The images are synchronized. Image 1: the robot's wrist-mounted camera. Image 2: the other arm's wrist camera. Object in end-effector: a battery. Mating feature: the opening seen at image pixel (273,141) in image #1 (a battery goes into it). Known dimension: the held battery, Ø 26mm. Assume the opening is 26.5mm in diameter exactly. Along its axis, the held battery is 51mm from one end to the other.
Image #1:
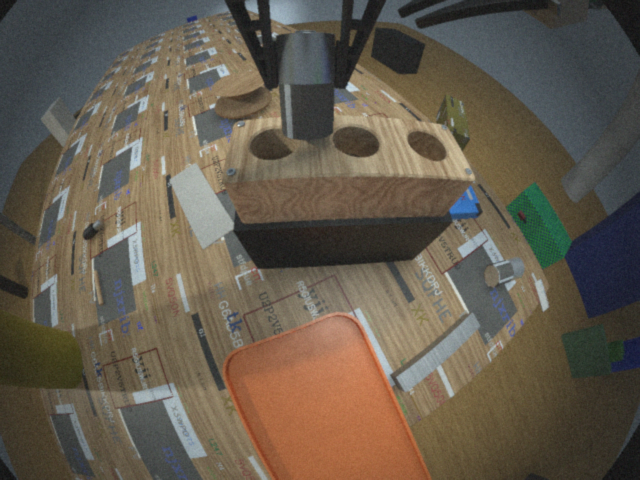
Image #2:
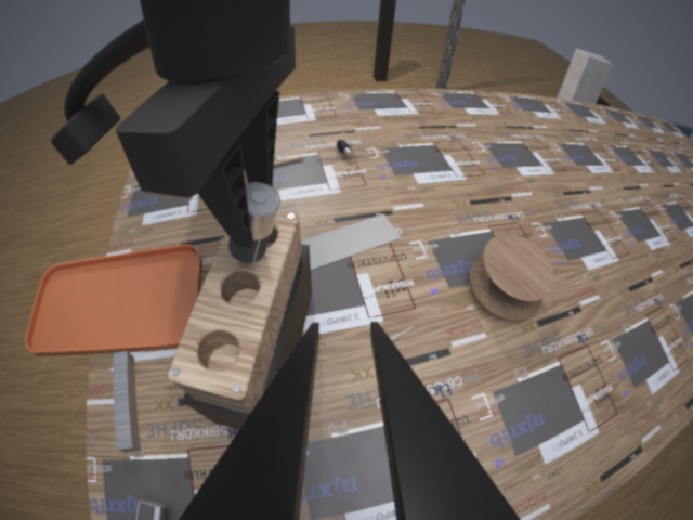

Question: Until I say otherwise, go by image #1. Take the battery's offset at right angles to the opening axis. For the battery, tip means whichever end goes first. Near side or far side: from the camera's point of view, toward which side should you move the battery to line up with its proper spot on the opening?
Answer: Far side
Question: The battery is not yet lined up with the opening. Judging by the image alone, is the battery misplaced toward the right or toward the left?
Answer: Toward the right
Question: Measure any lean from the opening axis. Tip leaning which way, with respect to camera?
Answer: Toward the camera.
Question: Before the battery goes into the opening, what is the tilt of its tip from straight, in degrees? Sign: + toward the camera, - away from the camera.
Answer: +17.9°
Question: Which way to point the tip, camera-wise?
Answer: Away from the camera.
